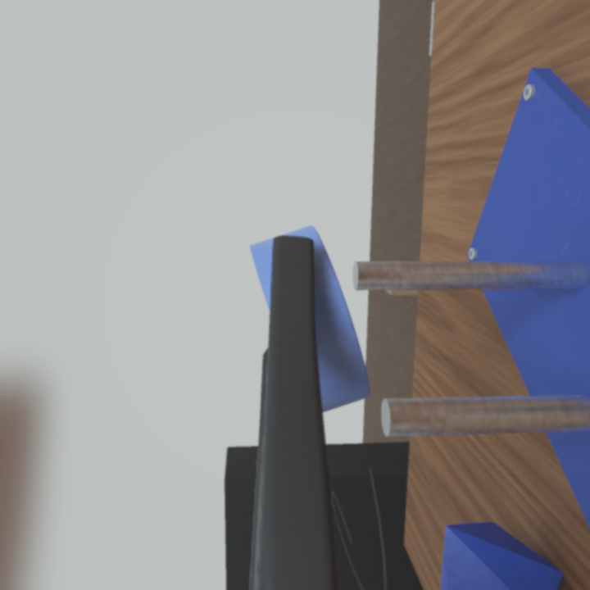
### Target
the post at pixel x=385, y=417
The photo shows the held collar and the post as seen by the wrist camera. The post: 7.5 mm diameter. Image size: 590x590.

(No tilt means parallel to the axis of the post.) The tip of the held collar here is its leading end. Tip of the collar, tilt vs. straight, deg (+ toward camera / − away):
5°
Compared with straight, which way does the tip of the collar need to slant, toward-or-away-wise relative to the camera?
Away from the camera
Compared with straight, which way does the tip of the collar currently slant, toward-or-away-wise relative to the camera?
Toward the camera
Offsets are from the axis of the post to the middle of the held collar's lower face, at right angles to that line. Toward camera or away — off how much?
6 mm away from the camera.
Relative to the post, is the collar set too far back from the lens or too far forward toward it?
Too far back from the lens, 6 mm.
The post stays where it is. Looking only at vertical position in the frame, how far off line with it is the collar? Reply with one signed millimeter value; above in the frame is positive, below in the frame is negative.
+22 mm
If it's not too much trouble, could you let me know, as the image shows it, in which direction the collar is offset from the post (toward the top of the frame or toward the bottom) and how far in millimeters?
Toward the top of the frame, 22 mm
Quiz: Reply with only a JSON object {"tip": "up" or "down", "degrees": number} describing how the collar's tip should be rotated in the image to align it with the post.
{"tip": "down", "degrees": 18}
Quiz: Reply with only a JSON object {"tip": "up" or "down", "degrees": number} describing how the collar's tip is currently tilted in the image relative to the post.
{"tip": "up", "degrees": 18}
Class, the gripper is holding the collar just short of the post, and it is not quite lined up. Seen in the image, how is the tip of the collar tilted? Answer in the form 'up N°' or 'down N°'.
up 18°
